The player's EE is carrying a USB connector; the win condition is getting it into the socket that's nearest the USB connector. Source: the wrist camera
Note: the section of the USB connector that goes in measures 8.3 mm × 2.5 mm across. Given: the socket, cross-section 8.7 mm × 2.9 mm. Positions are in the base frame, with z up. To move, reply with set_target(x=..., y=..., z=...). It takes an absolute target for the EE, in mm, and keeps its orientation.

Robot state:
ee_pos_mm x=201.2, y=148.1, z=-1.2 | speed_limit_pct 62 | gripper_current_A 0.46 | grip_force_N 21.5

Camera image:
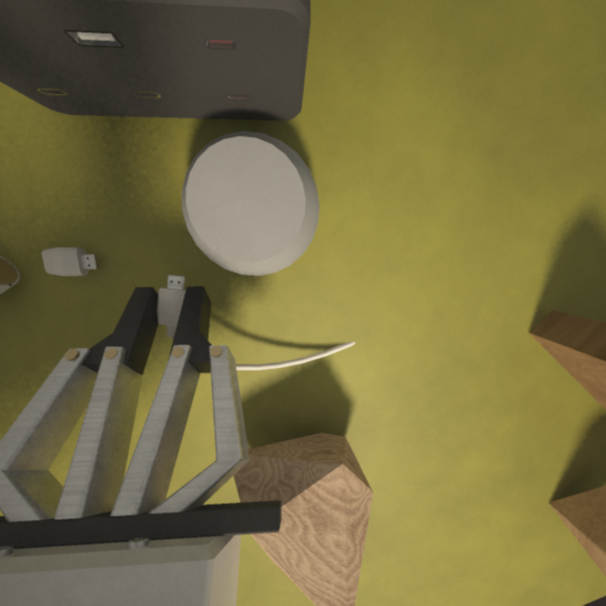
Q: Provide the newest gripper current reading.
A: 0.46 A
